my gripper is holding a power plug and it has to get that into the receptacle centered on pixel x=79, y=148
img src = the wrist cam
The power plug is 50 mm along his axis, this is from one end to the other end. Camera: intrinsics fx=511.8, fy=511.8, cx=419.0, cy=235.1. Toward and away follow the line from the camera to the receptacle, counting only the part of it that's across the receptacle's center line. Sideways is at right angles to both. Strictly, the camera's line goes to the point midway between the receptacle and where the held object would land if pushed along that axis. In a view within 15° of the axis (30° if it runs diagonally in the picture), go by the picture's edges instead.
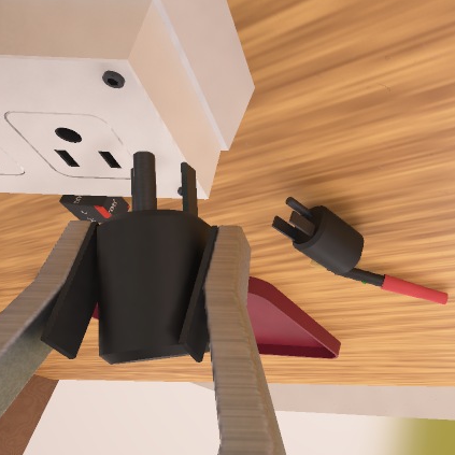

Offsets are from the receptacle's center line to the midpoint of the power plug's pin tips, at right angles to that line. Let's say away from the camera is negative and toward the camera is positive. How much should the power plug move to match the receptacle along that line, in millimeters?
-29.9 mm

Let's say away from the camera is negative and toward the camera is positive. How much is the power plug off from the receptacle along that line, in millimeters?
+29.9 mm

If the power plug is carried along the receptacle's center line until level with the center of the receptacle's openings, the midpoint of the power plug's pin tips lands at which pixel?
[169, 118]

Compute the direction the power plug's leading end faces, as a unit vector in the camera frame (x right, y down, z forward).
[-0.14, -0.97, 0.19]

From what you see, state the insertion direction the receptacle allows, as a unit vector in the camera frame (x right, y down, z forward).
[0.01, -0.87, 0.49]

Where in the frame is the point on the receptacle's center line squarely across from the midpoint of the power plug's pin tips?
[62, 189]

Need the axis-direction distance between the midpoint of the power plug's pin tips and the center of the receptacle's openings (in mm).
14.6 mm

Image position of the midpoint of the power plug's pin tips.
[155, 161]

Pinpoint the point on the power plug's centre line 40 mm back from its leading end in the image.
[161, 317]

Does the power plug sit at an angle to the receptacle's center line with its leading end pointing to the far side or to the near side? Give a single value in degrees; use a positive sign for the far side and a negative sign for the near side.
-9
